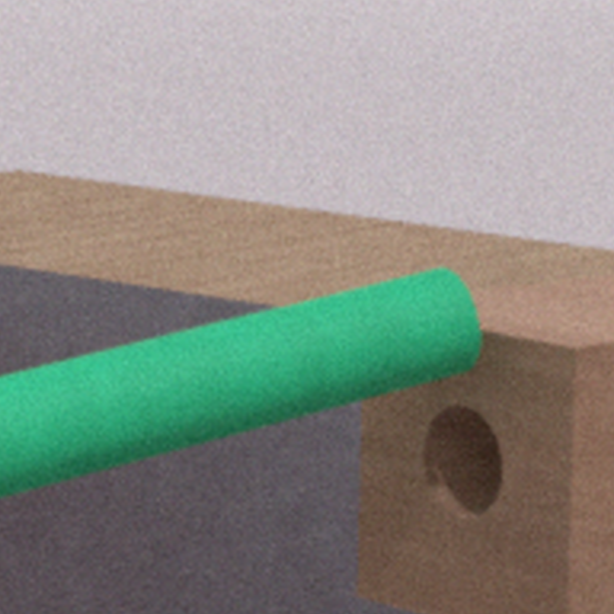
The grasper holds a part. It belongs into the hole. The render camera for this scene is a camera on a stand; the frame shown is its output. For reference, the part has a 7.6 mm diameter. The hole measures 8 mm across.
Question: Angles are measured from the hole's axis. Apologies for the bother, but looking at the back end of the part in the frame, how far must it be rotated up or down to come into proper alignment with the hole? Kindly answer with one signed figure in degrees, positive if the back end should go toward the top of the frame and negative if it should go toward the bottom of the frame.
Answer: +5.5°
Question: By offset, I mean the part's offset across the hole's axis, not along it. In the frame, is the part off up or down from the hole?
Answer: up
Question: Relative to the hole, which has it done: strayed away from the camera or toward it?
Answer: toward
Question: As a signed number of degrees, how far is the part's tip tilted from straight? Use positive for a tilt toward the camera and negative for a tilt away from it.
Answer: +13.9°
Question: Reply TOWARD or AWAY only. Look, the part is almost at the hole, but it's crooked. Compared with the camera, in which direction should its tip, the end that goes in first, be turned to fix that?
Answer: AWAY
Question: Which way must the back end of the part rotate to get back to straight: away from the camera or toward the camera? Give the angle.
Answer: Toward the camera, 13.9°
